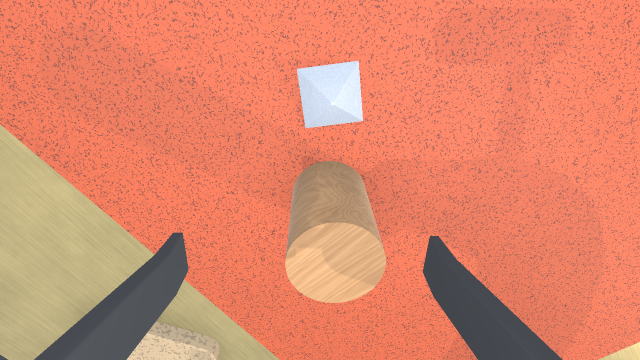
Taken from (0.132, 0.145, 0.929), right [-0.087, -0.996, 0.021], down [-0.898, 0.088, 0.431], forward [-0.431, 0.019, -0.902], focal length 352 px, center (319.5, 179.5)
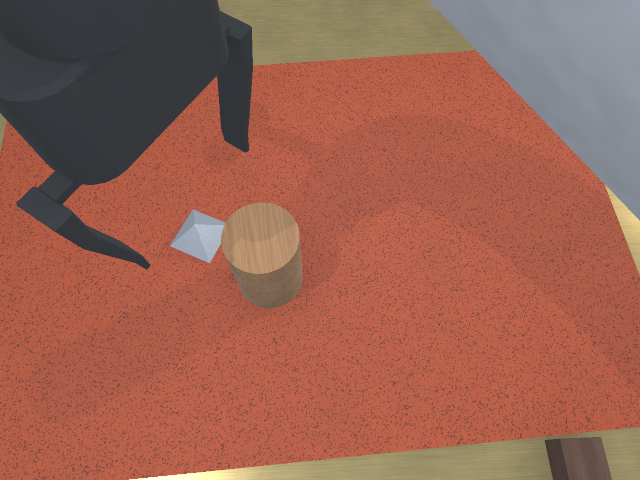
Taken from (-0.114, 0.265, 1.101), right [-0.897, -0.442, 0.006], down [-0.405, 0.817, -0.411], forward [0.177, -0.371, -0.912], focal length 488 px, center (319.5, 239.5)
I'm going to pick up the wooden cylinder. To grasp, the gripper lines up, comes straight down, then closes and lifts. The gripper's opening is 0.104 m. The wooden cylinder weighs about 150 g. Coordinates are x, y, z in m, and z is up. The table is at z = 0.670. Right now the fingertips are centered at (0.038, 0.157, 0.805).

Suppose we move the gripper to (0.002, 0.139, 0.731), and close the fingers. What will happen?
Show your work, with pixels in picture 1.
Open fingertips: (262, 225) and (417, 227)
Their height above the table: 0.061 m
Way in: clear.
The fingers overlap it by 0.030 m from their tips.
Width at the pads: 0.060 m
Once gripped, the pads press on it head-on.
Weight: about 150 g
Center of mass: (331, 224), 0.009 m horizontally from the middle of where it's gripped
The pads can hold that.
Answer: It's held firmly, and lifts cleanly.

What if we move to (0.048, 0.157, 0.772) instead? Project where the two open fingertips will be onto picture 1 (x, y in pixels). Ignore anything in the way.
(201, 195) and (408, 198)

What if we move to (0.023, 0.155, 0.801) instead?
(200, 274) and (426, 276)
